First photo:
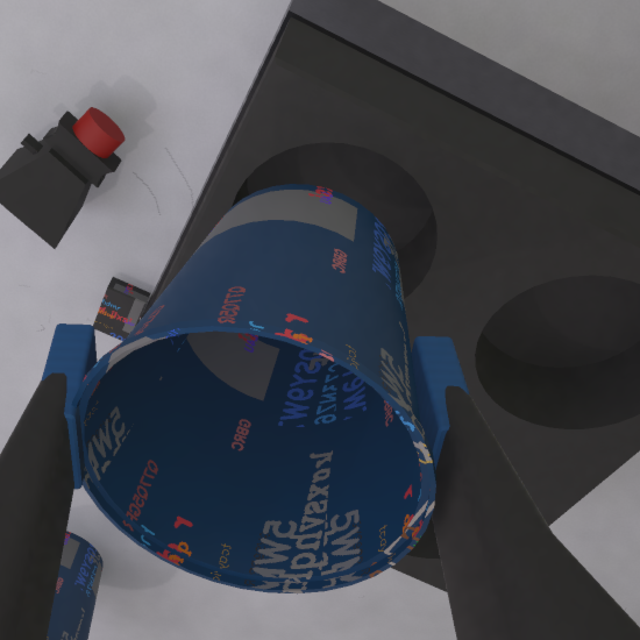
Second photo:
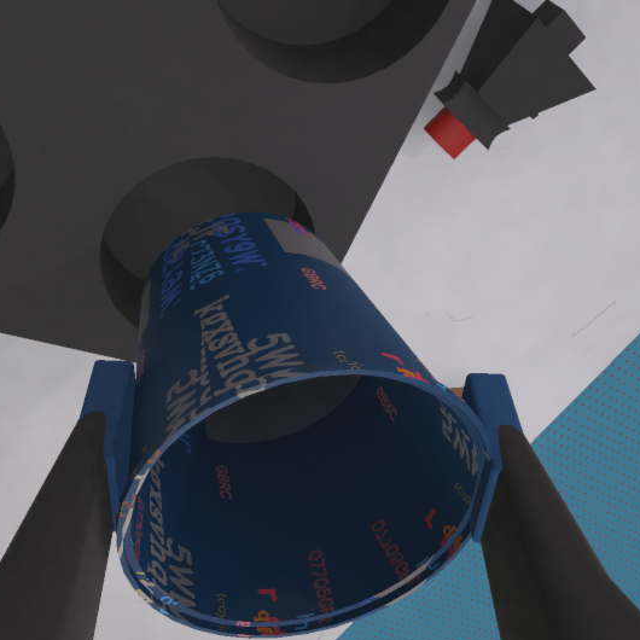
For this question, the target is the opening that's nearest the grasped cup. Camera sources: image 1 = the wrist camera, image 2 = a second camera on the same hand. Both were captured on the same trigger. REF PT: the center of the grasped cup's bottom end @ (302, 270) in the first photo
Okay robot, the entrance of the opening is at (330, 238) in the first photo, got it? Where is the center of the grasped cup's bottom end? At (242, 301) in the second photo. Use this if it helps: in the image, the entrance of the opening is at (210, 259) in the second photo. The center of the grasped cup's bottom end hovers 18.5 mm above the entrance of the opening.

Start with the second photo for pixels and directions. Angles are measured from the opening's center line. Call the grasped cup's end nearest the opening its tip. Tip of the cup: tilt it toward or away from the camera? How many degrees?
Away, 1.6°
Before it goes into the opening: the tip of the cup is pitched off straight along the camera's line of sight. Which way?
Toward the lens
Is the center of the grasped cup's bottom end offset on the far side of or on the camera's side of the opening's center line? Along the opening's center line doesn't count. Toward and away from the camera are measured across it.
far side
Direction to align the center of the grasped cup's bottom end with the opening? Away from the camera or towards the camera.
towards
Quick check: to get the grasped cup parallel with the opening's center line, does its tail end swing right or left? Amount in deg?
left, 1.4°
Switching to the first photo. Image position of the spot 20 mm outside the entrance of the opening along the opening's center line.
(322, 280)
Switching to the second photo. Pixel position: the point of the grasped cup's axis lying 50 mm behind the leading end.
(287, 443)
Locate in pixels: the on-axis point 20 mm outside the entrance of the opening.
(220, 301)
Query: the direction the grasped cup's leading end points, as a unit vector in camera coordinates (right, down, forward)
[-0.21, -0.61, 0.76]
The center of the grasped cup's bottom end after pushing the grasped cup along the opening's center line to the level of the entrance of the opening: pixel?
(231, 261)
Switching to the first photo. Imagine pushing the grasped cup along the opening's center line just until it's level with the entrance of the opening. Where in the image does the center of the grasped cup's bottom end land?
(310, 231)
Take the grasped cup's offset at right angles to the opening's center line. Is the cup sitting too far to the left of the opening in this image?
Yes
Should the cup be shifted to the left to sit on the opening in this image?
No
